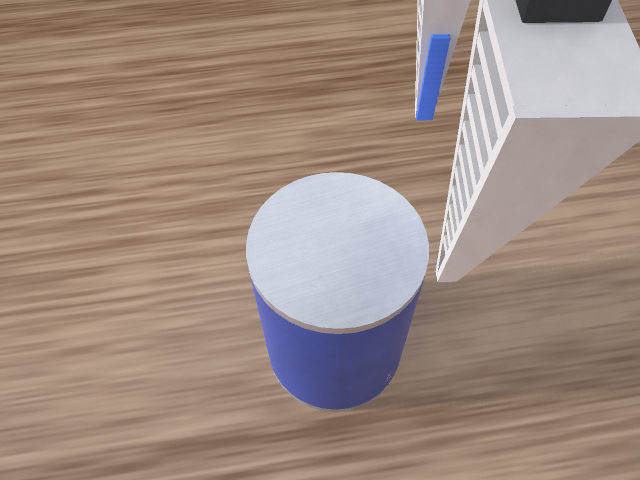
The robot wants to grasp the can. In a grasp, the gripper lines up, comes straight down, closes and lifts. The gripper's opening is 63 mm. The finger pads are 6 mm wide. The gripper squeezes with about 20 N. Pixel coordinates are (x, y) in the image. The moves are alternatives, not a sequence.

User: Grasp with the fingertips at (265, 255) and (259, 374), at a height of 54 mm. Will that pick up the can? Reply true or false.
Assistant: false

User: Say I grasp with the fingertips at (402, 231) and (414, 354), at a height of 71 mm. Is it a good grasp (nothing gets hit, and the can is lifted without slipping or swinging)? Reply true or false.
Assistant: false

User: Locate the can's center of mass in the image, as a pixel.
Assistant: (335, 303)
